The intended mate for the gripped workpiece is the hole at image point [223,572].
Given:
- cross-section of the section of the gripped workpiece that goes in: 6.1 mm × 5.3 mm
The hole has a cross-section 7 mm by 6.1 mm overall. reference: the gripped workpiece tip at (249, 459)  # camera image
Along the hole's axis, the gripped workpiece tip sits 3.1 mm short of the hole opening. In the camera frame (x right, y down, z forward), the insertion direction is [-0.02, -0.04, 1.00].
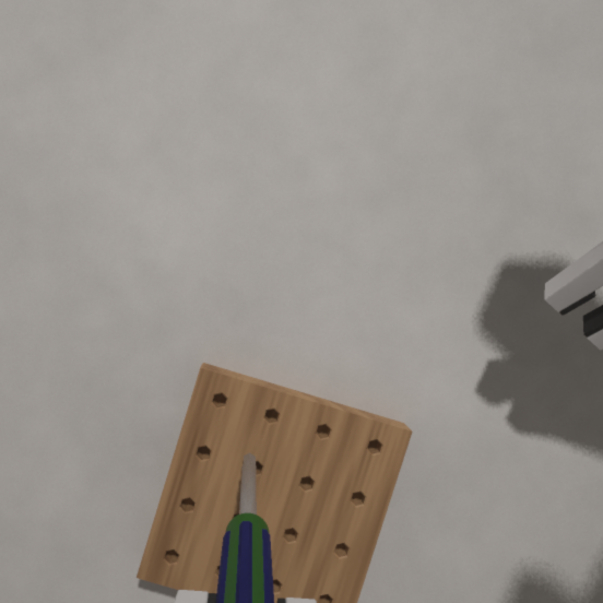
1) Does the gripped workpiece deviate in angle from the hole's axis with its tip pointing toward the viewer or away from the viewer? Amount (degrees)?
1° away
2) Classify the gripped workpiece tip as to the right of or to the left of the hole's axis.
Right
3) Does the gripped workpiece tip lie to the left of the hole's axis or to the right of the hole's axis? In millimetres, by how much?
8.6 mm right
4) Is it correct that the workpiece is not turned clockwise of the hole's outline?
Yes
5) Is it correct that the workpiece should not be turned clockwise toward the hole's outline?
No
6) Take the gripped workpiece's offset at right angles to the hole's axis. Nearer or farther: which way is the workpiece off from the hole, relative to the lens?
Nearer
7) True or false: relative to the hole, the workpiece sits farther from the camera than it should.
False
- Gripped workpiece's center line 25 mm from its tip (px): (248, 481)
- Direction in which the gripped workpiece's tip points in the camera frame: [-0.01, -0.03, 1.00]
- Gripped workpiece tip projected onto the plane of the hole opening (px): (249, 456)
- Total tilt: 1°
